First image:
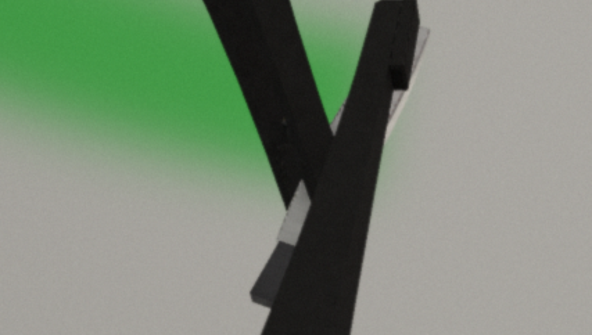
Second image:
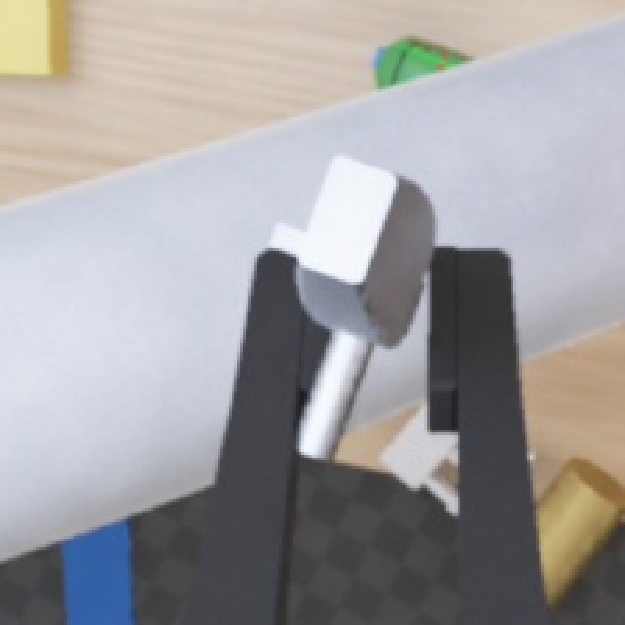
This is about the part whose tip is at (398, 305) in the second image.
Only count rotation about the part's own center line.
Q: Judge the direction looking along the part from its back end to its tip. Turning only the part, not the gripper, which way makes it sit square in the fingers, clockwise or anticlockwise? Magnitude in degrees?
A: 19.4° anticlockwise
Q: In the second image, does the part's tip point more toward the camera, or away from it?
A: away
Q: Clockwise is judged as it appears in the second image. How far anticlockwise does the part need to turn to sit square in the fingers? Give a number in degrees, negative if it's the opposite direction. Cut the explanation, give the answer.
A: 19.4
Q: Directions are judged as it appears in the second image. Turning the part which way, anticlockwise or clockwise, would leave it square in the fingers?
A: anticlockwise
